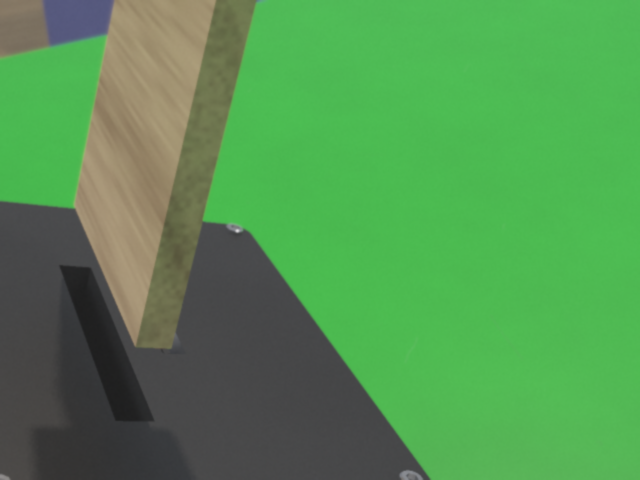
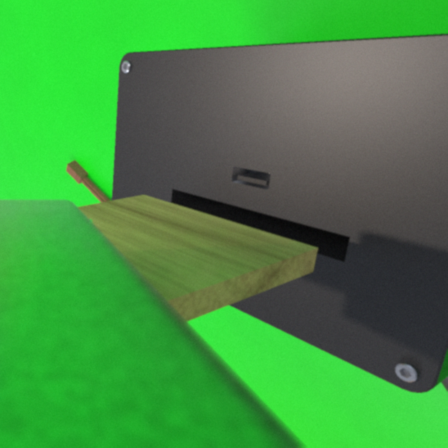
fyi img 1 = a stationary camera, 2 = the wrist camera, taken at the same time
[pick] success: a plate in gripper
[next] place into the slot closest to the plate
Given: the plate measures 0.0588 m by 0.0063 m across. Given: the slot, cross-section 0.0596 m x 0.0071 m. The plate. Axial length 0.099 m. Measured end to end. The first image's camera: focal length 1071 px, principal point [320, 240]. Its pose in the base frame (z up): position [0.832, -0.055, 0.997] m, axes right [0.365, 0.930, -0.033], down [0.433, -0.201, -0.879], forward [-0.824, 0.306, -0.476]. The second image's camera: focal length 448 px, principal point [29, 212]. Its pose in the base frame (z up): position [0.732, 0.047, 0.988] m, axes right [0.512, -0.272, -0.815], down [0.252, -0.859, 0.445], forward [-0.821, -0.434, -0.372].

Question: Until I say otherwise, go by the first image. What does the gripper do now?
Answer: It's lined up and straight, so guide it straight in.
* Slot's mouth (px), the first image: [101, 334]
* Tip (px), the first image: [117, 269]
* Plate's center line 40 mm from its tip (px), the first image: [160, 71]
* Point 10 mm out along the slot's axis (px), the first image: [111, 290]
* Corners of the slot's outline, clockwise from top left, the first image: [58, 264], [90, 267], [155, 421], [115, 421]
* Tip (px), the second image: [214, 226]
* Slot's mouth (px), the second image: [244, 219]
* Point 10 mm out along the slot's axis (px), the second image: [223, 224]
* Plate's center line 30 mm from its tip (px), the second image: [140, 245]
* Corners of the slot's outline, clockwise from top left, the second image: [172, 188], [350, 236], [344, 262], [170, 207]
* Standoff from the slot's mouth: 14.5 mm
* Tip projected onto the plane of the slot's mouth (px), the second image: [244, 218]
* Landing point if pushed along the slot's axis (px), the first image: [102, 334]
